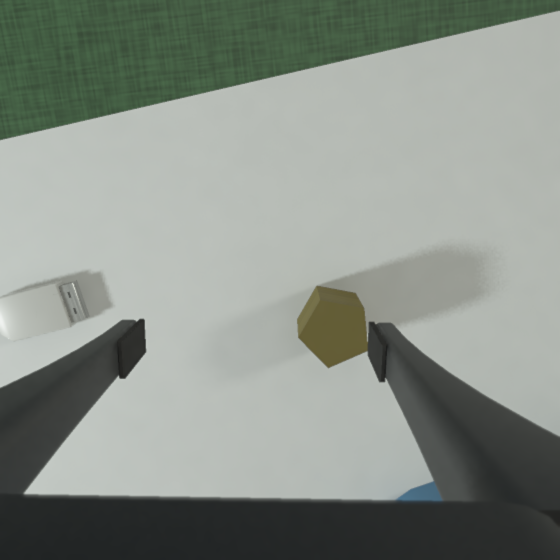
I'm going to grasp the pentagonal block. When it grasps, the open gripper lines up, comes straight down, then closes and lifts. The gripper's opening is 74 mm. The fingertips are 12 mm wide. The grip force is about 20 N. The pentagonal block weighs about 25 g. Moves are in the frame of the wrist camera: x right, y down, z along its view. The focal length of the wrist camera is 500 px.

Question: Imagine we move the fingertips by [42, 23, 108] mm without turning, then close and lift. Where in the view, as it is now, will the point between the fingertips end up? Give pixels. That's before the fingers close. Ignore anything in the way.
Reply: [342, 356]

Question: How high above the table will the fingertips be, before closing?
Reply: 12 mm

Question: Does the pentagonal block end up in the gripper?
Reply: No
